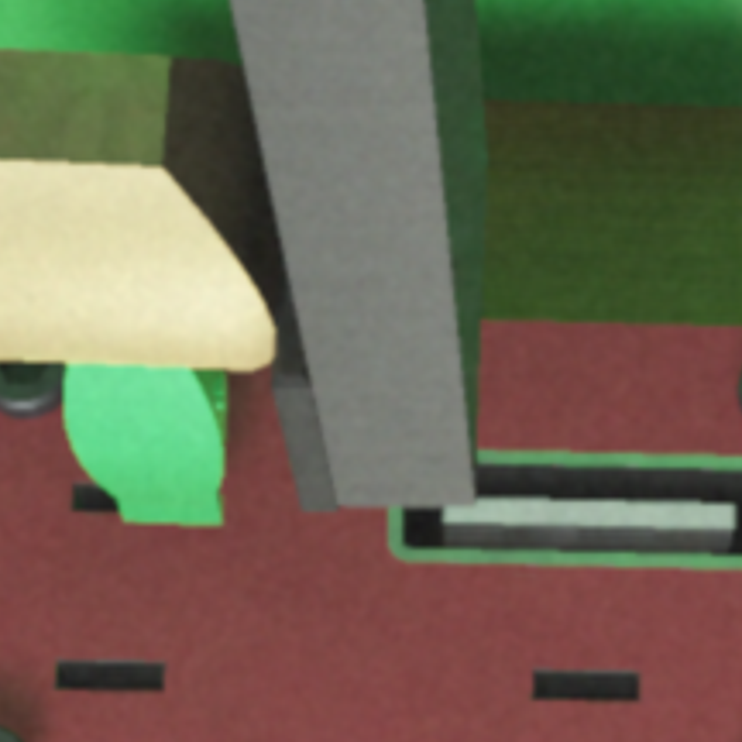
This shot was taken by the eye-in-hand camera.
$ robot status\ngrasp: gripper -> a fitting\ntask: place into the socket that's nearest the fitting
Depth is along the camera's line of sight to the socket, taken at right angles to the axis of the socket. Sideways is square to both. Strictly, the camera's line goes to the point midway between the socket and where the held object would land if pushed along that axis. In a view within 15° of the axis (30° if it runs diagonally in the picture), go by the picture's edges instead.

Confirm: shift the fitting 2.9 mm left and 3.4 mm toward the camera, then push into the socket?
Not yet. That move goes the wrong way. Swing the fitting's rear end 4° away from the camera, pivoting on its tip. Shift the fitting 2.9 mm left and 3.4 mm away from the camera. Then push it straight in.

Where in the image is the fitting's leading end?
(173, 513)

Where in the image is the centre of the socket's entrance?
(125, 498)

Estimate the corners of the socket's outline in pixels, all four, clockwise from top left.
(74, 483), (178, 486), (175, 512), (72, 510)

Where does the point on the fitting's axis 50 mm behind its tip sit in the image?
(100, 209)

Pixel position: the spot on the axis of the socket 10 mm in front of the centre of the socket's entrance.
(105, 441)

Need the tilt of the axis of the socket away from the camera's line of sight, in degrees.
24°

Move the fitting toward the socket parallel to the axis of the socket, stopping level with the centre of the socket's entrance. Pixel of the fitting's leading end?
(177, 526)

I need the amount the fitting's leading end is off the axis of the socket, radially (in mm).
4.4 mm
